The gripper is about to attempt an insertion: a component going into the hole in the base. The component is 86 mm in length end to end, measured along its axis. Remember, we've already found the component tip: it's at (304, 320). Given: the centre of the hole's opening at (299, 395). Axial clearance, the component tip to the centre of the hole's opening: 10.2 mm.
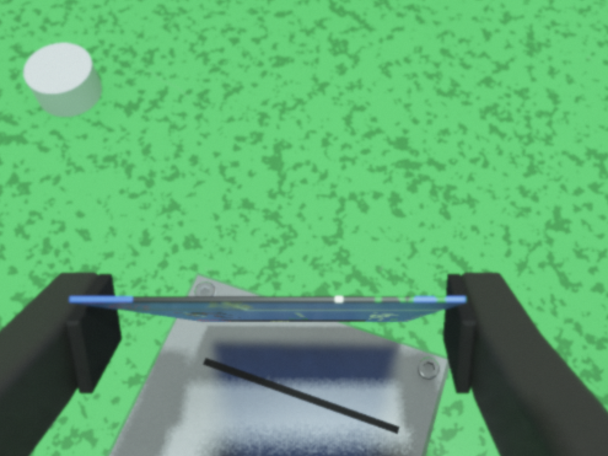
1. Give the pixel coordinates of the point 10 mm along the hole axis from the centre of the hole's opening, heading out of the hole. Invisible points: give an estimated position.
(298, 385)
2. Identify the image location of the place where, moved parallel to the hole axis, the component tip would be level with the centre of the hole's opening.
(305, 332)
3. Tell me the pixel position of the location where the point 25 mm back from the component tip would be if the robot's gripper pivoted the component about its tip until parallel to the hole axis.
(302, 283)
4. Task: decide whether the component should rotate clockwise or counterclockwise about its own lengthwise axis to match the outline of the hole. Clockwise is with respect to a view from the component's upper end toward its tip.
clockwise
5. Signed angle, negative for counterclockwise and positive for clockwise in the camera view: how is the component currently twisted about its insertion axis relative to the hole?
-19°
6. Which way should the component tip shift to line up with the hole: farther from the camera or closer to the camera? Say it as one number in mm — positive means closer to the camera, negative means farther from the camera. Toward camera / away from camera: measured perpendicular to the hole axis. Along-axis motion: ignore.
16.9
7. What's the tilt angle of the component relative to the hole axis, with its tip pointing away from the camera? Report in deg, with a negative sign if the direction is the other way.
18
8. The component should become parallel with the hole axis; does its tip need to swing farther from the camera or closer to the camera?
closer
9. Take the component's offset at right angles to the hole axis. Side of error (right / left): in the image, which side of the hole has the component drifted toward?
Right
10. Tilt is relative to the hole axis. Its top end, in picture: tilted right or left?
left
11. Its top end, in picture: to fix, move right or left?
right
